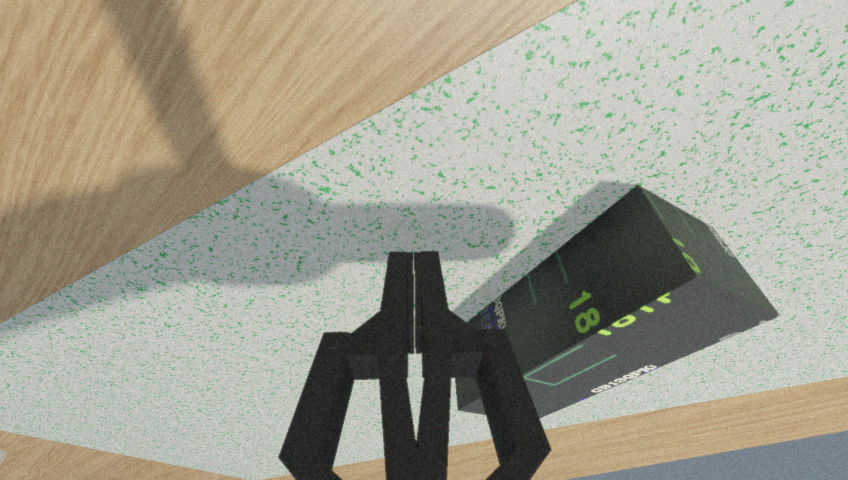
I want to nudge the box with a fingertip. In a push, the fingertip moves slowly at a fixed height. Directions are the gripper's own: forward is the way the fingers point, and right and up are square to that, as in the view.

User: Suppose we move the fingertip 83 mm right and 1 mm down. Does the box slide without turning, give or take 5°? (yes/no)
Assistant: no
